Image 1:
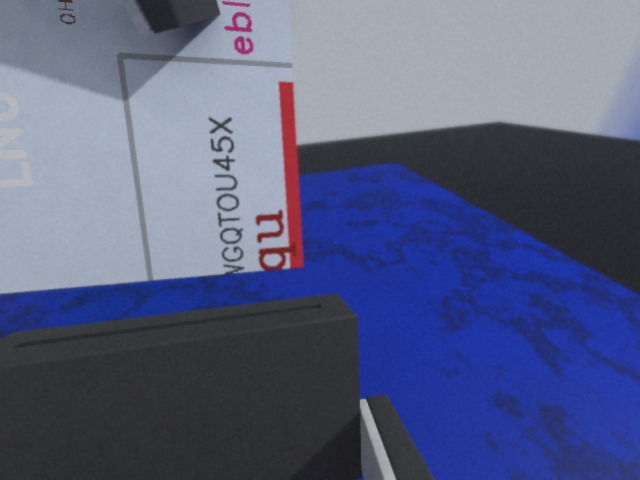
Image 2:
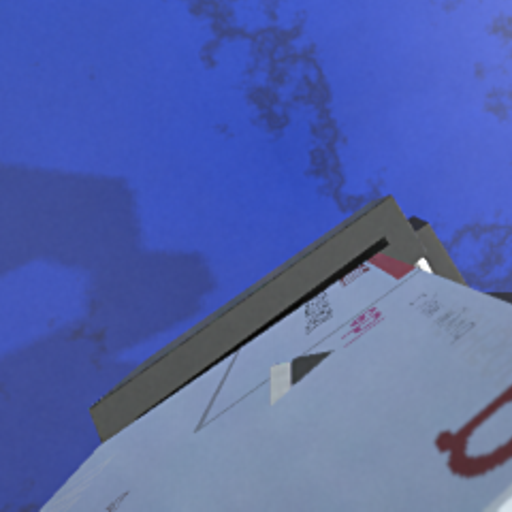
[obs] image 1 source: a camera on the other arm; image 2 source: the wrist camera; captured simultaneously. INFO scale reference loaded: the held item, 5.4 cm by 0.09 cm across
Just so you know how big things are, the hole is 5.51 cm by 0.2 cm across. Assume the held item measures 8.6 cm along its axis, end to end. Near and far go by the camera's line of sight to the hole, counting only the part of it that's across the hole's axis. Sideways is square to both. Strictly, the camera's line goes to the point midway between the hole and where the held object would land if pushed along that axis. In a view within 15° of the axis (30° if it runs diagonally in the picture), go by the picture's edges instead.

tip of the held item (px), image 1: (165, 279)
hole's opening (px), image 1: (186, 323)
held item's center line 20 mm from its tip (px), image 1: (151, 173)
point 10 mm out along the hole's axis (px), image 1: (180, 274)
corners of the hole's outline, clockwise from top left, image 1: (13, 348), (24, 342), (317, 304), (319, 307)
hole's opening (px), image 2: (271, 325)
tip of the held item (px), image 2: (252, 343)
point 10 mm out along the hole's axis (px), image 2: (268, 335)
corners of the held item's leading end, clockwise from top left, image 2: (108, 439), (373, 256), (375, 261), (110, 445)
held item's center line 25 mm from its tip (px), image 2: (235, 382)
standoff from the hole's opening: 9 mm
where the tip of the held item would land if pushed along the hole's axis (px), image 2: (256, 333)
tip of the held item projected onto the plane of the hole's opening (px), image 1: (170, 324)
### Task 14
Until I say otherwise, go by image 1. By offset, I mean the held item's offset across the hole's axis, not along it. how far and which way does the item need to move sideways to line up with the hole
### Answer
3 mm right
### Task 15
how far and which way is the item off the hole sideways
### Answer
3 mm left
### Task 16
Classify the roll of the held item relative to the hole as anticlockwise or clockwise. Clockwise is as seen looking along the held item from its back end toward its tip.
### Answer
clockwise
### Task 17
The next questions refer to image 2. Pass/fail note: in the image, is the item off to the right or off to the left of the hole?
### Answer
Off to the left
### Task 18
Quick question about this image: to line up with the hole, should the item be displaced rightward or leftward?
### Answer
It should be displaced rightward.
